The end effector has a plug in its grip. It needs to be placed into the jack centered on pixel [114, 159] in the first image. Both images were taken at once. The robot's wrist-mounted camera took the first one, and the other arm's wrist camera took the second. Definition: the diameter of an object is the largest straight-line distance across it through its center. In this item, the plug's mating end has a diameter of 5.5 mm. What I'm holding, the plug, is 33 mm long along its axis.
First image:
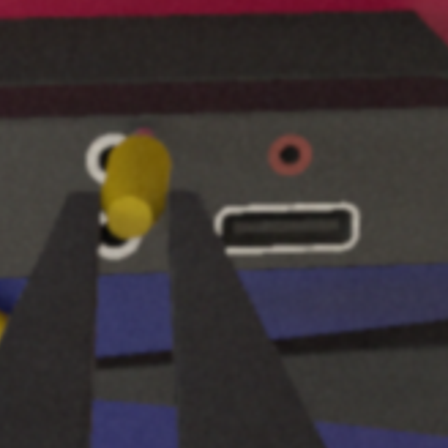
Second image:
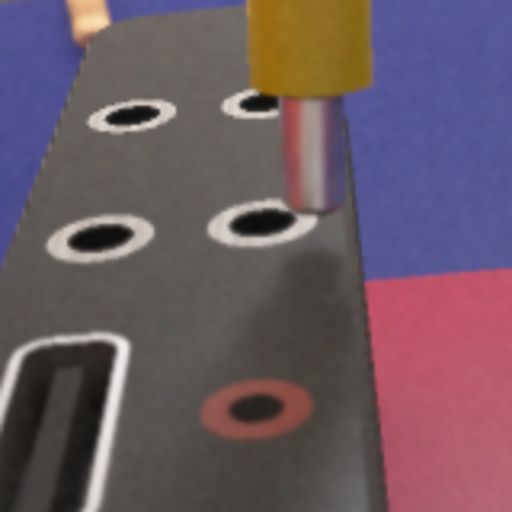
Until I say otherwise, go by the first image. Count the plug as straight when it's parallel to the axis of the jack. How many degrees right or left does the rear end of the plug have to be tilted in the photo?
7° right.

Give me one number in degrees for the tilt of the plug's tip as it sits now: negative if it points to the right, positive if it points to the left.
-7°

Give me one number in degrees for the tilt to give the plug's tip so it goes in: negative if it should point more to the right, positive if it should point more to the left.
+7°

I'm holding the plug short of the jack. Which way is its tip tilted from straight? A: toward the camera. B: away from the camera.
B

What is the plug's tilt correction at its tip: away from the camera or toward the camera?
The tip needs 5° toward the camera.

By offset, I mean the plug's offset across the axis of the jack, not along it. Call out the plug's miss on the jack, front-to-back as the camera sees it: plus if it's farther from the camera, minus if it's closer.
-4 mm

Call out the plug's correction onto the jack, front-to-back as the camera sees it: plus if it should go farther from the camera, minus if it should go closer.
+4 mm

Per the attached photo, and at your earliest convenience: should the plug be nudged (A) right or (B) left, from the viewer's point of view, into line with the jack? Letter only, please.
B

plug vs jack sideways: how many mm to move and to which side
6 mm, left
